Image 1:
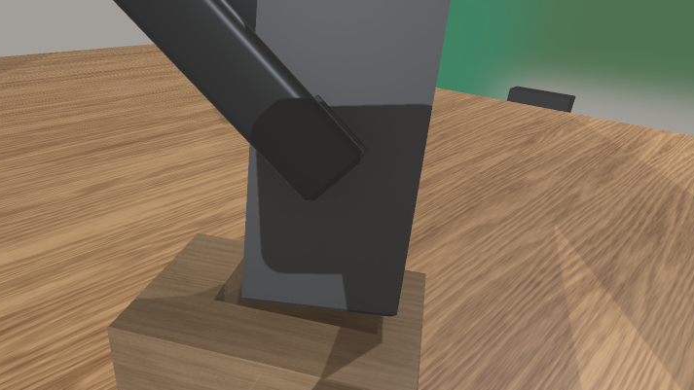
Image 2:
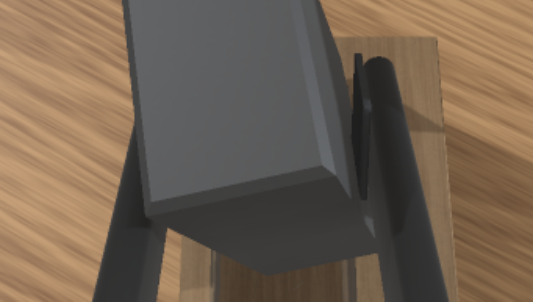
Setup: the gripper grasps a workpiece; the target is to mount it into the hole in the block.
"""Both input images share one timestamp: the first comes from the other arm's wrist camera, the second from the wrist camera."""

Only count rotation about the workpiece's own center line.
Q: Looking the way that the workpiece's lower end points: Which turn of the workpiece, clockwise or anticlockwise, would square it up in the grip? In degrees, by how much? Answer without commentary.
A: 10° clockwise

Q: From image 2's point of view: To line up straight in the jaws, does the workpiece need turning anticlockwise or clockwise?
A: Clockwise

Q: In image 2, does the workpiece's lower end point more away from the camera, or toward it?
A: Away

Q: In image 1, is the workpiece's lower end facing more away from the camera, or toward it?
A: Away

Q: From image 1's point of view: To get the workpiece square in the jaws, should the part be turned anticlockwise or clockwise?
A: Clockwise
